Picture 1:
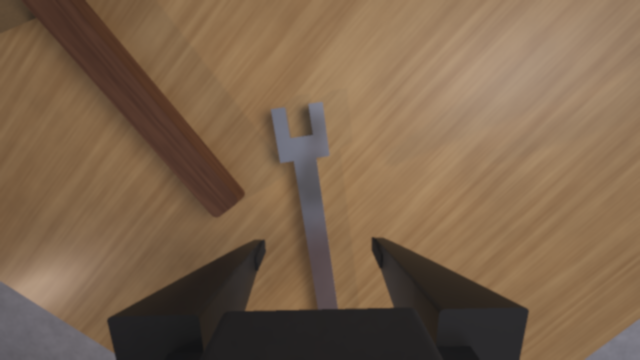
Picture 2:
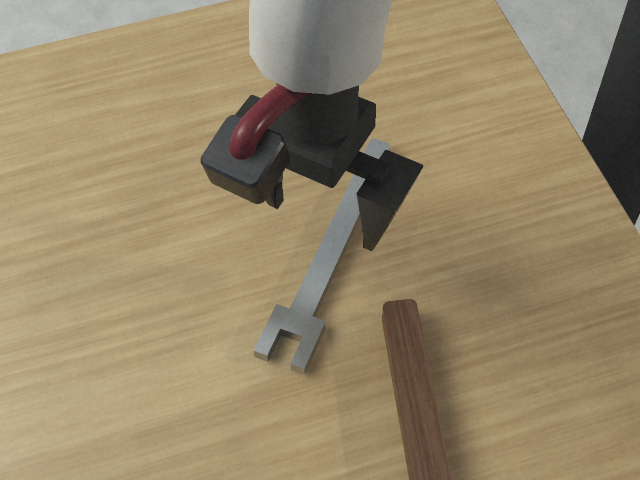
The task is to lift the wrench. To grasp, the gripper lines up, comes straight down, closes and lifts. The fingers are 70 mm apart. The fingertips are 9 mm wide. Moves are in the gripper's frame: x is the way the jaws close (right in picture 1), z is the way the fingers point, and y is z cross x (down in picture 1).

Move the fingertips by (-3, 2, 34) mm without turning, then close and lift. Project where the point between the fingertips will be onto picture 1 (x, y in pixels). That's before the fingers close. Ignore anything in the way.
(315, 226)

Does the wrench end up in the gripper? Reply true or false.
false

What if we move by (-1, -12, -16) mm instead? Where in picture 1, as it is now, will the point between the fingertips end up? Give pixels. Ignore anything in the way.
(317, 237)

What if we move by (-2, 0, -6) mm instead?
(316, 248)

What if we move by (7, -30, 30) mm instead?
(327, 189)

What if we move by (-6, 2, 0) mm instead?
(309, 247)

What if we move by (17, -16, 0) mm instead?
(343, 222)

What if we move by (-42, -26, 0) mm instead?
(252, 207)

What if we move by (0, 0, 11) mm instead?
(318, 237)
